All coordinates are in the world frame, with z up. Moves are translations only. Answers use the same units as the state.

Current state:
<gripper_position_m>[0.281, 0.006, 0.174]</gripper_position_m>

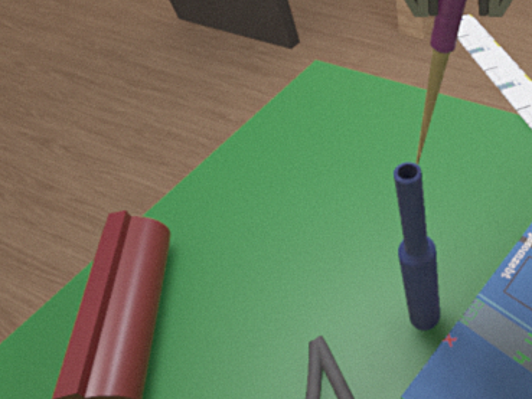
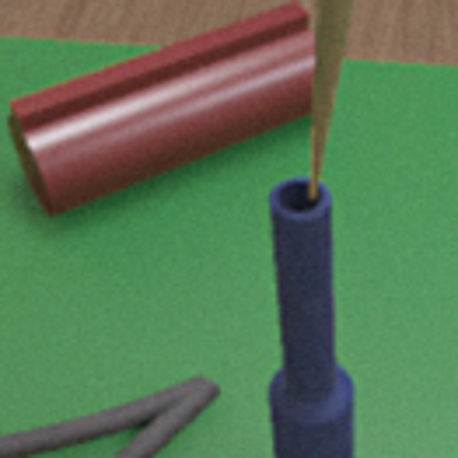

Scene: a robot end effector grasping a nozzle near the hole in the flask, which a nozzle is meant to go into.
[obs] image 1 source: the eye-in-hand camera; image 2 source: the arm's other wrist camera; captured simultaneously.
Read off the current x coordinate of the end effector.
0.281

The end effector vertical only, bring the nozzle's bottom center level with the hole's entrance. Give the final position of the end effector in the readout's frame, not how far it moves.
[0.281, 0.006, 0.171]
